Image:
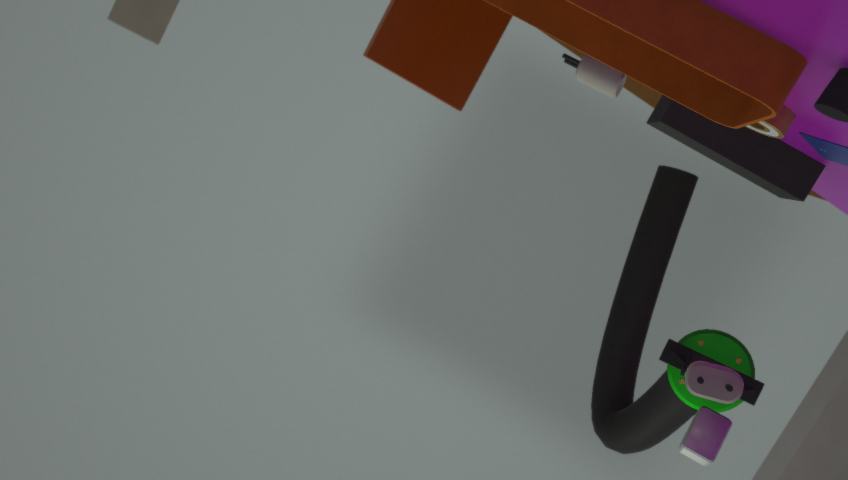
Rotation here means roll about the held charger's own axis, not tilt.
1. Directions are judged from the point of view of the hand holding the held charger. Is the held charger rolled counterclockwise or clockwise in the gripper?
Clockwise

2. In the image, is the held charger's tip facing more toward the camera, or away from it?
Toward
